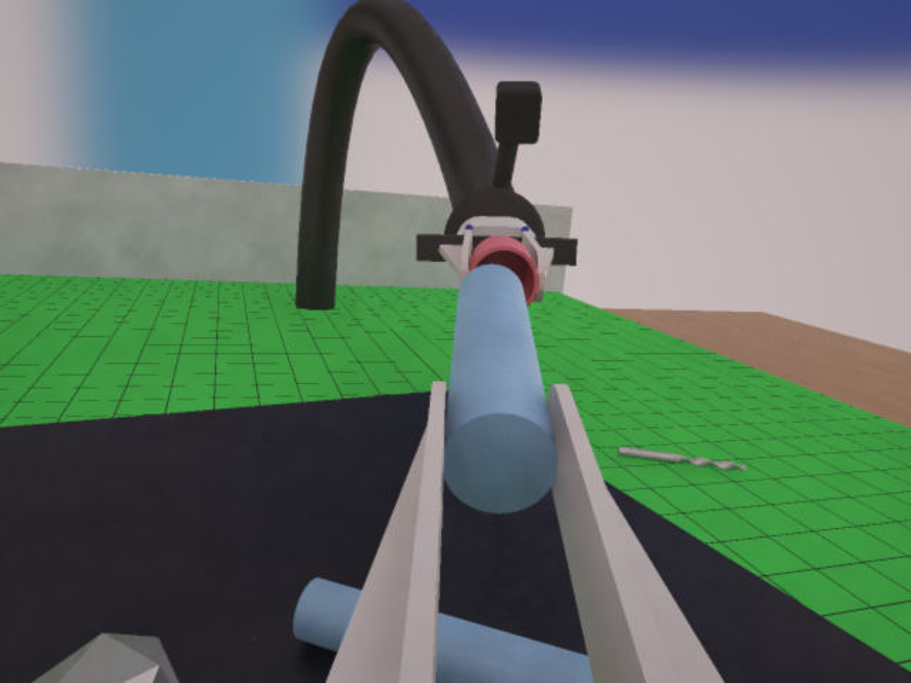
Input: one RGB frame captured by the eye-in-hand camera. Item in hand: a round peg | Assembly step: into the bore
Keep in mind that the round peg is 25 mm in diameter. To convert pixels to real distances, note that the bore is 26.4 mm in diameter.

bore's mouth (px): [503, 281]
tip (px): [491, 296]
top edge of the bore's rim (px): [503, 250]
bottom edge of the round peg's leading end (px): [490, 326]
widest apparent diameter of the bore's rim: 63 px
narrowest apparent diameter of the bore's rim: 61 px
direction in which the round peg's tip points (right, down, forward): [0.03, -0.37, 0.93]
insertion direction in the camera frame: [0.04, -0.24, 0.97]
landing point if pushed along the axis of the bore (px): [490, 284]
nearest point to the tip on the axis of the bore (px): [505, 292]

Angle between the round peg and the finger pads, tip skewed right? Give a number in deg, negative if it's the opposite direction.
2

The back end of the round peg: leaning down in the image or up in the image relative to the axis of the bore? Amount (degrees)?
down, 8°

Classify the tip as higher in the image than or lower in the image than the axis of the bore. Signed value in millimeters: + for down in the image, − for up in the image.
1.3

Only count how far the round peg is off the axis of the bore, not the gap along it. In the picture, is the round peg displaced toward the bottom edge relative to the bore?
Yes
